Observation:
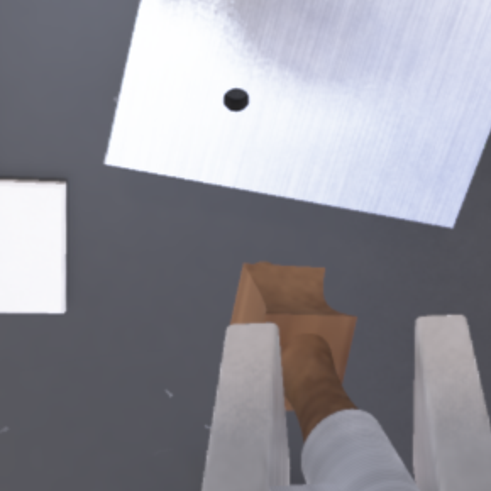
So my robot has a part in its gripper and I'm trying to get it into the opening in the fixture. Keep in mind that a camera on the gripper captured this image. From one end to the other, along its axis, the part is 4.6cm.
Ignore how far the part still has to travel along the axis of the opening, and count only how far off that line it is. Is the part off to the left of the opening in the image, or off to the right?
It's off to the right.
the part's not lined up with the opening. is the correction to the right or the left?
to the left
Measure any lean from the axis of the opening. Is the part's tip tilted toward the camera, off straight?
No.
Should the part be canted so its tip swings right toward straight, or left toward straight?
Right
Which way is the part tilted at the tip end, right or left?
Left
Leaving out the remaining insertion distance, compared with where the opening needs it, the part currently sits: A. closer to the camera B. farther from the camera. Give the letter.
B
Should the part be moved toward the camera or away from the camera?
toward the camera
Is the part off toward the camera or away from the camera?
away from the camera
